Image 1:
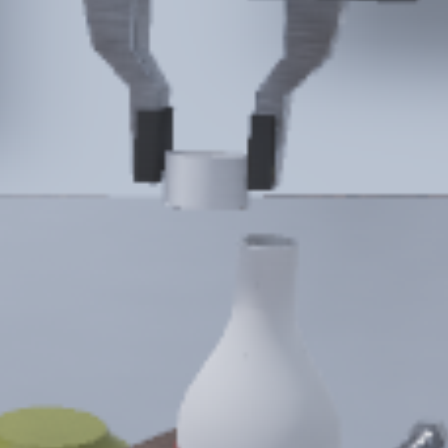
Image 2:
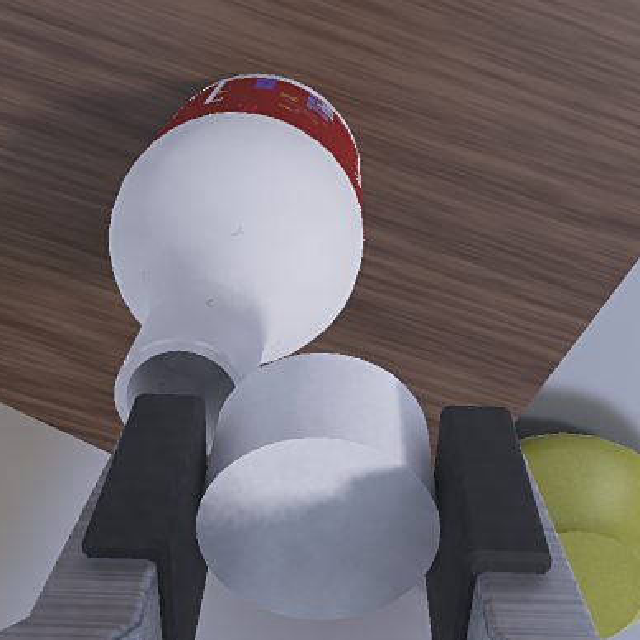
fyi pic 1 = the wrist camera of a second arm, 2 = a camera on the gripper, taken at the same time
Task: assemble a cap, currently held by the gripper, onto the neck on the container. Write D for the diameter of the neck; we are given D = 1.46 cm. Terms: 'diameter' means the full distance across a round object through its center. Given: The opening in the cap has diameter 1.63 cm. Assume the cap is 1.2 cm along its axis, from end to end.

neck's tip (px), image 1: (268, 240)
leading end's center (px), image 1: (205, 205)
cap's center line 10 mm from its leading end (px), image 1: (207, 163)
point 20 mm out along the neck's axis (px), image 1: (272, 156)
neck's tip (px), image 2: (182, 400)
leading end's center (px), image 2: (322, 439)
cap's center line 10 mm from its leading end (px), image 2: (319, 515)
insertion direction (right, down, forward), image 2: [0.01, -0.36, 0.93]
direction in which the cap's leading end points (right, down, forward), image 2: [0.01, -0.44, 0.90]
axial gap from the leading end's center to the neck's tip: 0.008 m
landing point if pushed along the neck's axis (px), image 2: (324, 398)
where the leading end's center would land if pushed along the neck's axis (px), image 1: (204, 236)
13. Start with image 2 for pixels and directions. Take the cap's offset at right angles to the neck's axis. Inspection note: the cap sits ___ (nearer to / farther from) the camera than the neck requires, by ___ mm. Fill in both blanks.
Nearer to, 3 mm
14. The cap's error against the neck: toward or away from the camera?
Toward
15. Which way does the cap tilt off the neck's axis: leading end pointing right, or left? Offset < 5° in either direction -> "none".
none
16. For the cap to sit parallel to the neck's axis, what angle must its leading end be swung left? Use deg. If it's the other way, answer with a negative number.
-1
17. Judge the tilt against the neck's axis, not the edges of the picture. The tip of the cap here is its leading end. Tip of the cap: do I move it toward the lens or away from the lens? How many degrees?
Away from the lens, 5°
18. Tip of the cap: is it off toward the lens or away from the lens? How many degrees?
Toward the lens, 5°
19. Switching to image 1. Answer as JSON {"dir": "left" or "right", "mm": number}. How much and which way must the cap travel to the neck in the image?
{"dir": "right", "mm": 15}
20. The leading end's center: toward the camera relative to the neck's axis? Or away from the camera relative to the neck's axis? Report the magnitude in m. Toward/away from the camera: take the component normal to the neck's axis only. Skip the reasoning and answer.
away, 0.001 m
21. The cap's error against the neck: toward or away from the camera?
Away
